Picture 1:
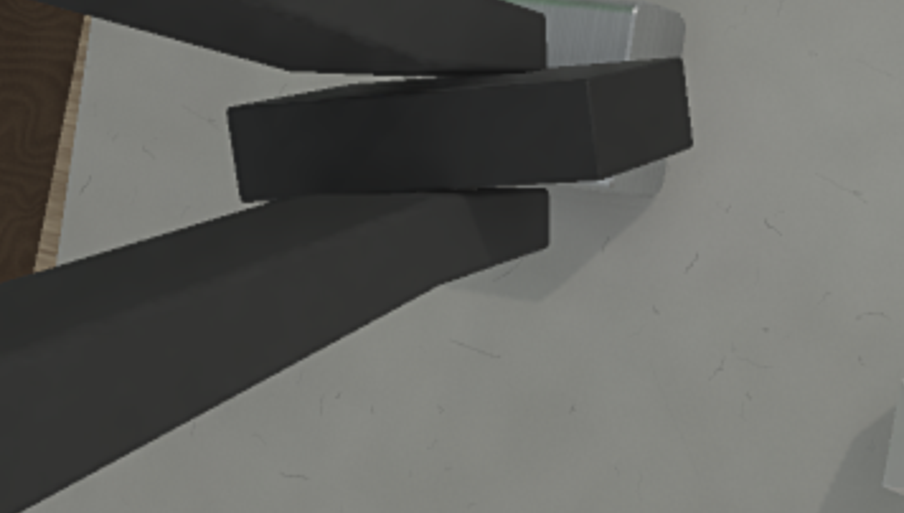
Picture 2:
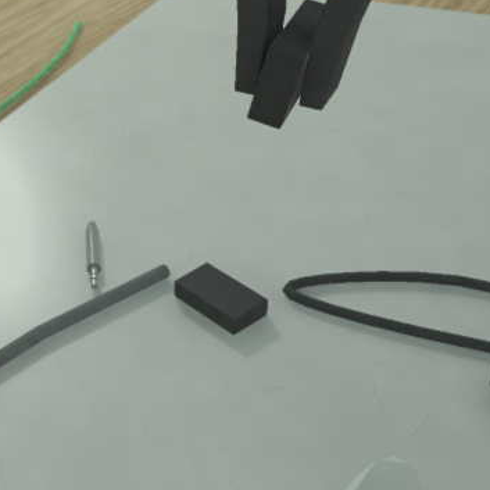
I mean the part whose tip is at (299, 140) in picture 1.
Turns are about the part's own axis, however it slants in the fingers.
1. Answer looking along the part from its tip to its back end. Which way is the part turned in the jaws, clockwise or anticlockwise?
clockwise

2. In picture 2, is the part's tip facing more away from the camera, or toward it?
toward
